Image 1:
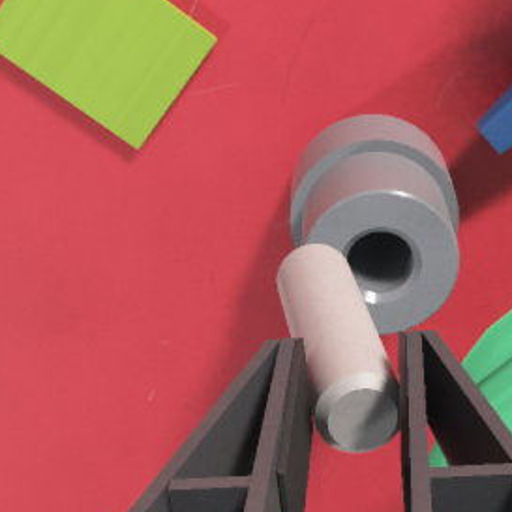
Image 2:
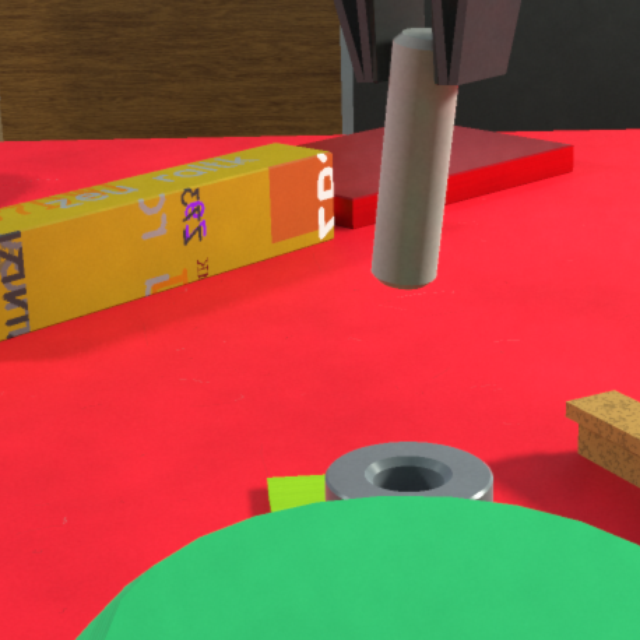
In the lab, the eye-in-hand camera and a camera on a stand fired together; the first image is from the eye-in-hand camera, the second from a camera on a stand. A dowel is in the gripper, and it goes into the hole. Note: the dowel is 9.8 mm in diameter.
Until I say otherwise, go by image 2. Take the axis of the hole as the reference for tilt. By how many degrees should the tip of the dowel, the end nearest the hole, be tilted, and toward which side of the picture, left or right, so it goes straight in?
6° to the right
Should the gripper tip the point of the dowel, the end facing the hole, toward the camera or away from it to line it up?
Toward the camera
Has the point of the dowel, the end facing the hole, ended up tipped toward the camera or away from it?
Away from it
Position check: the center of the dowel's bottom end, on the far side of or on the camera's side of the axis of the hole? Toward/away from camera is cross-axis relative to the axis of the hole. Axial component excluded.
far side
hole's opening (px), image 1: [380, 265]
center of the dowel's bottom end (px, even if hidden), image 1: [312, 274]
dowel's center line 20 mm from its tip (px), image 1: [336, 343]
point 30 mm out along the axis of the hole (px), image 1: [392, 357]
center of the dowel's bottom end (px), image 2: [402, 280]
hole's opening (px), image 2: [408, 473]
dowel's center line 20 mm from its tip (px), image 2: [416, 153]
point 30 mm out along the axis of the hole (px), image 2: [407, 279]
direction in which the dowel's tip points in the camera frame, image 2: [-0.05, 0.90, 0.43]
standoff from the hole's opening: 25 mm
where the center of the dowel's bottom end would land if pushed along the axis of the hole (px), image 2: [403, 435]
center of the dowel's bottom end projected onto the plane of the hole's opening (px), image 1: [312, 205]
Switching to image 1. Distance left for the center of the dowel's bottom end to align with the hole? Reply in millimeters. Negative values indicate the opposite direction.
-10
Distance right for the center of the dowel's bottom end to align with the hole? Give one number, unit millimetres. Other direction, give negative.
10
